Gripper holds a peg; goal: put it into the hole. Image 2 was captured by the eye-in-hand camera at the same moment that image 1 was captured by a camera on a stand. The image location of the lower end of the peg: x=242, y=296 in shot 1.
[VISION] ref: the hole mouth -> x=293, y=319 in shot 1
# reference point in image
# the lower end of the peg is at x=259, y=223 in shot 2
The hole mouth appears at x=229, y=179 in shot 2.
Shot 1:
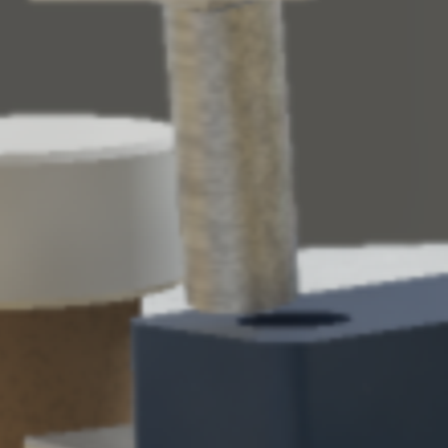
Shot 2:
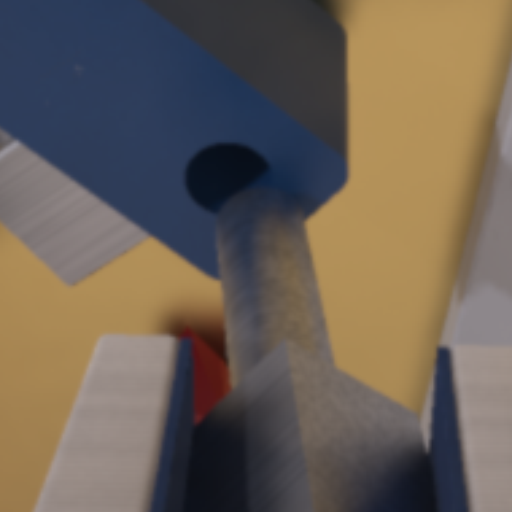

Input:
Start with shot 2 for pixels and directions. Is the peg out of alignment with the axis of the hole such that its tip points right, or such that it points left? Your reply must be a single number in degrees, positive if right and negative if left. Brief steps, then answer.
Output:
Tip at x=259, y=223
30 mm back along its center line: x=294, y=446
If it were straight, that would be at x=236, y=445
The difference has a component of 57.4 px right
At about 11.25 px/mm, that's 57.4 / 11.25 = 5.1 mm
Its back end leans asin(5.1 / 30) = 10° that way, so its tip points left
Answer: -10
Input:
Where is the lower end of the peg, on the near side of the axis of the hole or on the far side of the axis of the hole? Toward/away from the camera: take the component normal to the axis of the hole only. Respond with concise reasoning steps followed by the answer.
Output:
Shot 2: tip at x=259, y=223, hole at x=229, y=179
Shot 1: tip at x=242, y=296, hole at x=293, y=319
Let g be the gap along the axis, d the offset away from shot 2's camera, and s the offset to the right in shot 2
s ≈ 4.1 mm
In shot 2 it looks 4.3 mm out along the axis: 0.6 g + 0.8 d - 0.02 s = 4.3
In shot 1 it looks 2.2 mm out along the axis: 0.99 g + 0.04 d - 0.14 s = 2.2
Solving: g = 2.7 mm, d = 3.5 mm
Answer: far side
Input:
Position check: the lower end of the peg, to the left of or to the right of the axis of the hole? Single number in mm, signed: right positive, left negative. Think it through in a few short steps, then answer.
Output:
Tip at x=259, y=223, hole at x=229, y=179
Gap along the axis ≈ 2.6 mm
Pushed straight in, it lands at x=261, y=208
Its miss has a component of 35.6 px right
Scale that way ≈ 8.69 px/mm
Offset = 35.6 / 8.69 = 4.1 mm
Answer: 4.1
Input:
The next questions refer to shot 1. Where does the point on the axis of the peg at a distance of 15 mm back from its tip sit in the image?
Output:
x=230, y=131
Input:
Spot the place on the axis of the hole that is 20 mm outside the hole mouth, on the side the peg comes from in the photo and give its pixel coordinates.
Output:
x=287, y=93
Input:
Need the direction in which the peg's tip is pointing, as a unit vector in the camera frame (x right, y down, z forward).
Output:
[0.06, 0.95, 0.32]
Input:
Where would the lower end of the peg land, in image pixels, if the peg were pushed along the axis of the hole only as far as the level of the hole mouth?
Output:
x=243, y=326
